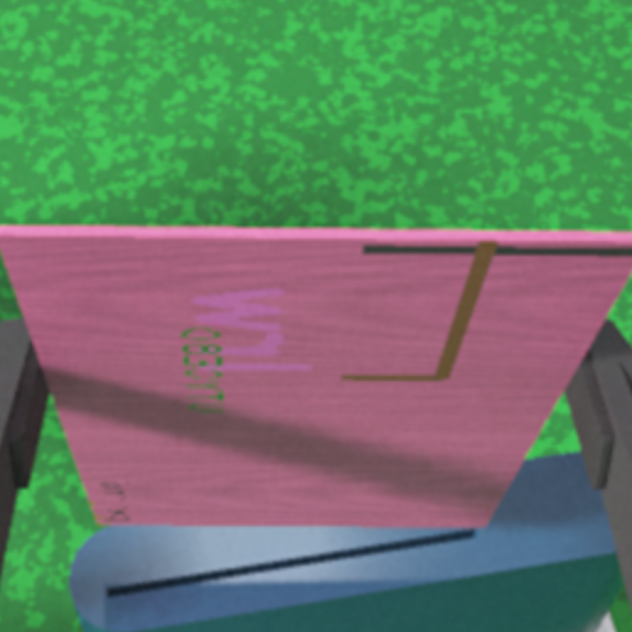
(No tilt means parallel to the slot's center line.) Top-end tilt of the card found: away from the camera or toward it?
The top end is tilted 8° toward the camera.
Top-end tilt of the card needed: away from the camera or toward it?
The top end needs tilting 8° away from the camera.
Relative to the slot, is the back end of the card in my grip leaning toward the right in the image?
Yes
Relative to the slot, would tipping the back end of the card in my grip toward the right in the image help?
No
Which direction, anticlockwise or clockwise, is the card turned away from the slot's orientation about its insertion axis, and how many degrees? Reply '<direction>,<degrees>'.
clockwise,9
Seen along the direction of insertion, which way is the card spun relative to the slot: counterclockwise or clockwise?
It's spun clockwise.
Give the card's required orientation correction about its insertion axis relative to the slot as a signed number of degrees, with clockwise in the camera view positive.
-9°
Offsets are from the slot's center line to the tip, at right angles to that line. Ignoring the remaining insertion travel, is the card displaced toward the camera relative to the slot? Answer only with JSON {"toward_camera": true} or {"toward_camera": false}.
{"toward_camera": false}
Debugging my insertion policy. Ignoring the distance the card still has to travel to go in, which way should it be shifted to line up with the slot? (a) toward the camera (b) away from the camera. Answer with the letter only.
a
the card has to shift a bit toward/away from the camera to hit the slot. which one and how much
toward, 1.4 mm
